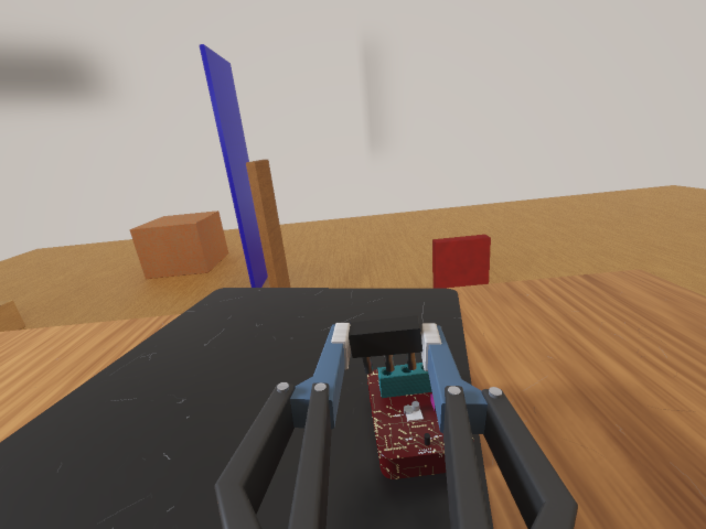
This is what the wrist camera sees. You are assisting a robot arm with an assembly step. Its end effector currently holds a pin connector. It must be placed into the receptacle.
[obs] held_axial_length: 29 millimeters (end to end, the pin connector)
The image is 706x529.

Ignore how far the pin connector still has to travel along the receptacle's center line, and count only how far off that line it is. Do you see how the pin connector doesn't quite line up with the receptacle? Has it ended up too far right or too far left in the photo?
It's ended up too far left.

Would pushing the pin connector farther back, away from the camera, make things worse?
No

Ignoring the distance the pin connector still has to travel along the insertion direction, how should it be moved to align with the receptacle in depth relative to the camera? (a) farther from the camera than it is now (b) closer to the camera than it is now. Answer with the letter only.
a

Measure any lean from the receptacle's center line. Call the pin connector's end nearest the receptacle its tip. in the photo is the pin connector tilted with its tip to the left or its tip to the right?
right

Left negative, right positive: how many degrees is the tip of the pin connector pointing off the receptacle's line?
4°

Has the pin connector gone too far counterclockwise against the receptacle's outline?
No
